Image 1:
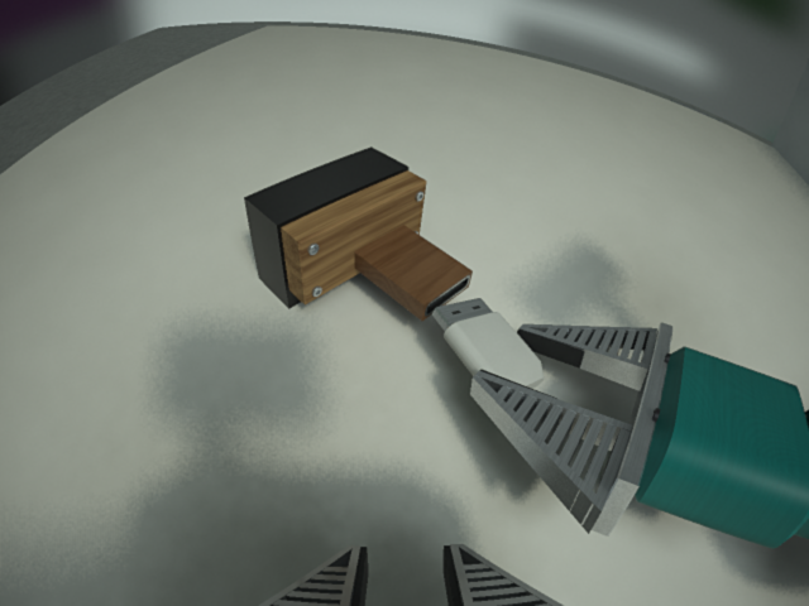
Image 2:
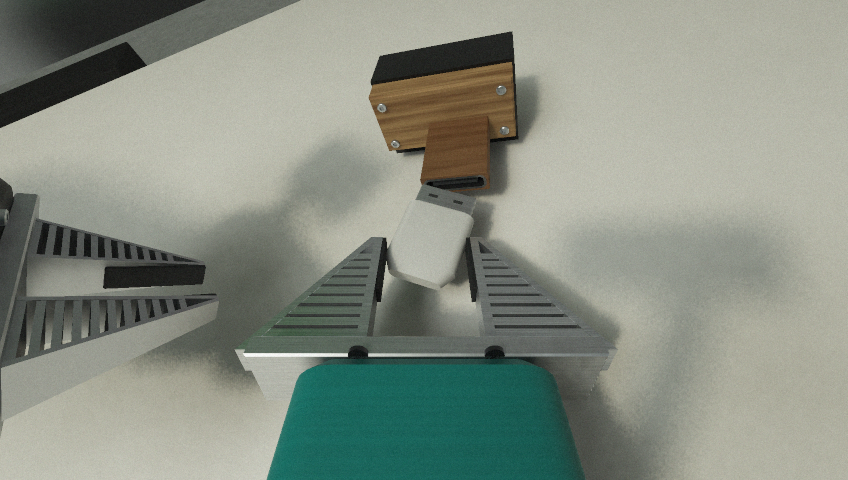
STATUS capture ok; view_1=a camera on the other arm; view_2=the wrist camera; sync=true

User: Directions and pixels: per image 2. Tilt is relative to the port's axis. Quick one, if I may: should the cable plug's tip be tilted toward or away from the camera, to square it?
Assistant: Away
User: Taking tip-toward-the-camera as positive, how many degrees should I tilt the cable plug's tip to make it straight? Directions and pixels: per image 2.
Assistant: -6 degrees
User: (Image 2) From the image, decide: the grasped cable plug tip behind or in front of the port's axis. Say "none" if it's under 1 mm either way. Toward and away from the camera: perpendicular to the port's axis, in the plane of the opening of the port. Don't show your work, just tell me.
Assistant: none
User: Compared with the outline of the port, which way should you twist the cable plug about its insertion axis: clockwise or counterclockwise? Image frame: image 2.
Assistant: Twist it counterclockwise.
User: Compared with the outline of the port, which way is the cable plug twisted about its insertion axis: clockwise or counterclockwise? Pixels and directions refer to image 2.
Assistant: It's twisted clockwise.
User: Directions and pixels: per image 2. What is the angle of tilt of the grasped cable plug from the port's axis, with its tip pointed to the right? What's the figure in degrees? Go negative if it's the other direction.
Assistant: 13
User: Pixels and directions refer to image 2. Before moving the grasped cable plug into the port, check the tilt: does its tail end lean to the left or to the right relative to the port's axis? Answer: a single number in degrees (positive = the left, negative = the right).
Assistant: 13
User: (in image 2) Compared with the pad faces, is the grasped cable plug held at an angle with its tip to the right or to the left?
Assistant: Right
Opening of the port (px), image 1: [448, 295]
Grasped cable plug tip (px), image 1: [457, 305]
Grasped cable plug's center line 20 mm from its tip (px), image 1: [487, 343]
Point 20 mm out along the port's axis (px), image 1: [487, 324]
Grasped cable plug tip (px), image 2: [448, 193]
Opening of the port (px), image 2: [454, 183]
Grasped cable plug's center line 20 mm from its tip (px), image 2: [433, 231]
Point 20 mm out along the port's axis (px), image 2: [452, 218]
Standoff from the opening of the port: 6.4 mm
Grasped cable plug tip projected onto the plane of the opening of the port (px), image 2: [449, 183]
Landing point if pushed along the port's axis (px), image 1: [445, 296]
